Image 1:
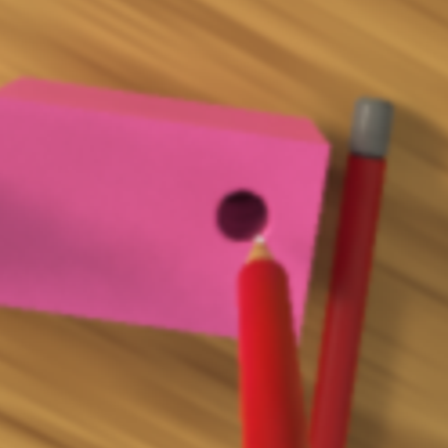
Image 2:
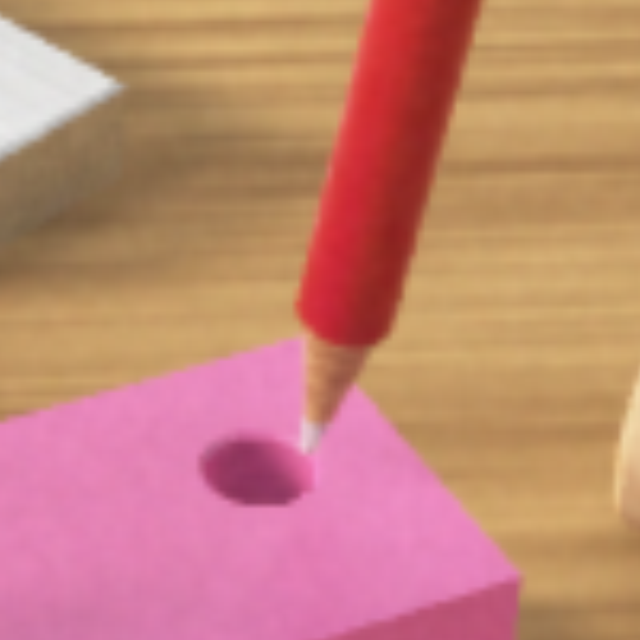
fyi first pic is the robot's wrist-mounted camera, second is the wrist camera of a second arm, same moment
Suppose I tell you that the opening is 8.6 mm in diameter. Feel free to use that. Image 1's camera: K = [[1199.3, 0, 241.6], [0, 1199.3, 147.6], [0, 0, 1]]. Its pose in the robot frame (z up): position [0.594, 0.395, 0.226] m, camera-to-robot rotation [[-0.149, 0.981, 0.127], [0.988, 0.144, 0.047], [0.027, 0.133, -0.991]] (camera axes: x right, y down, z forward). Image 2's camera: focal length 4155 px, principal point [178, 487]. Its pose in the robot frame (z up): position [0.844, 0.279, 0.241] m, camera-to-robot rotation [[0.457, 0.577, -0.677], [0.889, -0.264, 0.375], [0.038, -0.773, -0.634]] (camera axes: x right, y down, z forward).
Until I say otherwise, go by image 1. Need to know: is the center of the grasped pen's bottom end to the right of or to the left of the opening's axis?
Right
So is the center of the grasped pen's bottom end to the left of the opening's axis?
No
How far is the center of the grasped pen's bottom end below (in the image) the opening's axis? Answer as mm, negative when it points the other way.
2.8
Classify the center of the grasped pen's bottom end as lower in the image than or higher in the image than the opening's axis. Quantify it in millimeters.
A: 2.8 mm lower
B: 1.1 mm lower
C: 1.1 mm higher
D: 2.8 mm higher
A
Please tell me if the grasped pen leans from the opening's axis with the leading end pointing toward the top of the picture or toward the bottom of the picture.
Up
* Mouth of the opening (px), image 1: [243, 217]
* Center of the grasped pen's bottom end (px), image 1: [259, 237]
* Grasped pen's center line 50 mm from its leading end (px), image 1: [272, 407]
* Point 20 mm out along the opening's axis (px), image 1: [247, 243]
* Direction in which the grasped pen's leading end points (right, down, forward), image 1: [-0.02, -0.33, 0.94]
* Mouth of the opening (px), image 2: [260, 467]
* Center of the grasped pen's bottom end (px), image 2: [309, 449]
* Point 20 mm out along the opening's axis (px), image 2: [273, 258]
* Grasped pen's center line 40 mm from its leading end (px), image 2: [407, 73]
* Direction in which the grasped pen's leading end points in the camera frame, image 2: [-0.15, 0.65, 0.75]
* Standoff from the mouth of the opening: 2.6 mm
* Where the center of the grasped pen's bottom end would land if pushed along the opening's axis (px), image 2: [308, 475]
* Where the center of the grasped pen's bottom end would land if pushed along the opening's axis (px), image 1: [258, 234]
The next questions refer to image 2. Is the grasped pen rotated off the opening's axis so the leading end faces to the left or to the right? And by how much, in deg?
Left, 7°
